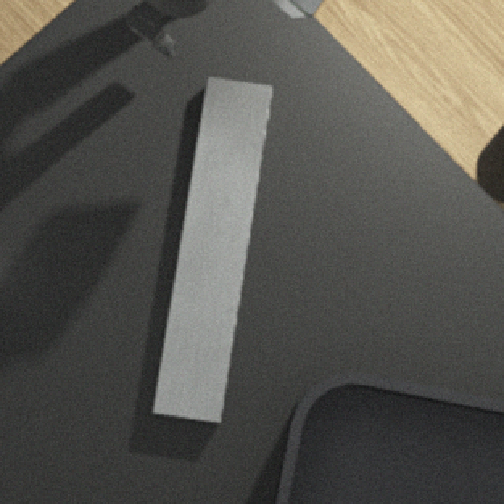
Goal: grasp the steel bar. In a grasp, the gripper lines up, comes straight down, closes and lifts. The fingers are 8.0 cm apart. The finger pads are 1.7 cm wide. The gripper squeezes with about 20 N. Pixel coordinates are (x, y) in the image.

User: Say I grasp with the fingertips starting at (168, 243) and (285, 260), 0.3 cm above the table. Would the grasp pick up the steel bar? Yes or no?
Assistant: Yes
